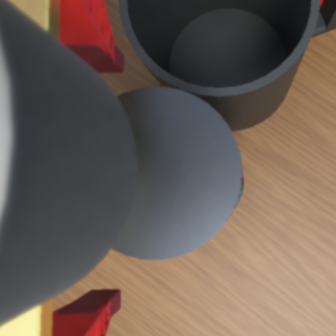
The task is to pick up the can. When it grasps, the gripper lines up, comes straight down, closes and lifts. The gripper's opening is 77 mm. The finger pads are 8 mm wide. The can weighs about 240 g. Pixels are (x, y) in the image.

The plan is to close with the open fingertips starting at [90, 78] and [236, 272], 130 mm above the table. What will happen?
It's held firmly, and lifts cleanly.
